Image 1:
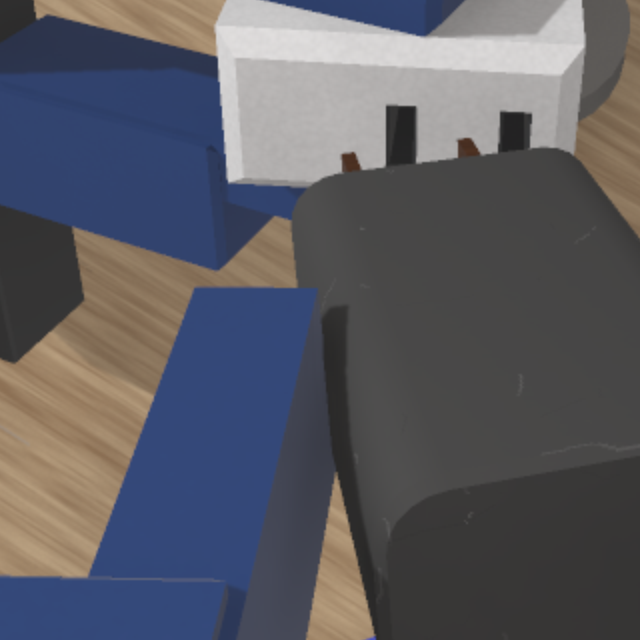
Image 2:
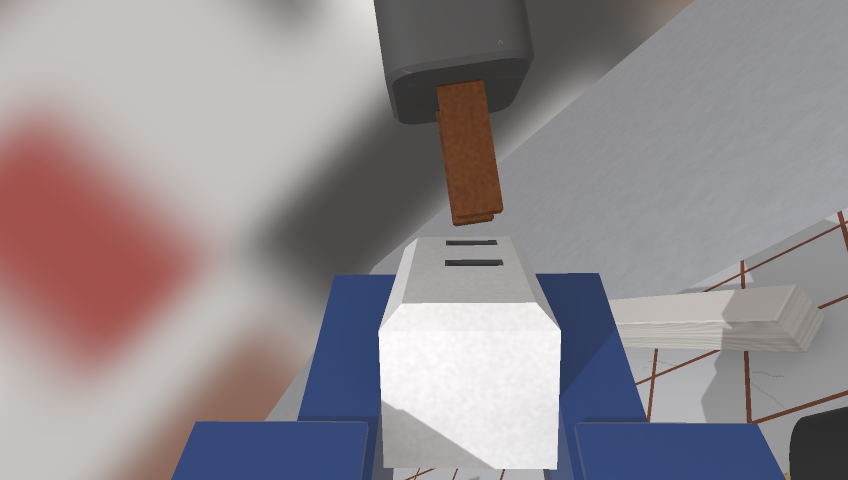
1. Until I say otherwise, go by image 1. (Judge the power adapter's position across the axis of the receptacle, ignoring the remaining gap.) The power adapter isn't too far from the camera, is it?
Yes, it is.

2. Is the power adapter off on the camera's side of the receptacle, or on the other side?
the other side

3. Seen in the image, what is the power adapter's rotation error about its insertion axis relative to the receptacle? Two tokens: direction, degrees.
anticlockwise 3

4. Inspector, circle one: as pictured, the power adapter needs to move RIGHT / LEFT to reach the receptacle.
Right

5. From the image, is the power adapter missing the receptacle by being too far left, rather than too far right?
Yes

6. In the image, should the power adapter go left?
No

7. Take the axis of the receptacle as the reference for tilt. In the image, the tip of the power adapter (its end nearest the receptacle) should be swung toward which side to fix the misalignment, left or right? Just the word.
right

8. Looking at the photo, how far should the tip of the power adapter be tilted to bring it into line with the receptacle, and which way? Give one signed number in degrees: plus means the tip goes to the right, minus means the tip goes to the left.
15°

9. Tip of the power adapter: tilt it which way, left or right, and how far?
15° to the right

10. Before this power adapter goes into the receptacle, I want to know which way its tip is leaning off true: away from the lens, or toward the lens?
Away from the lens
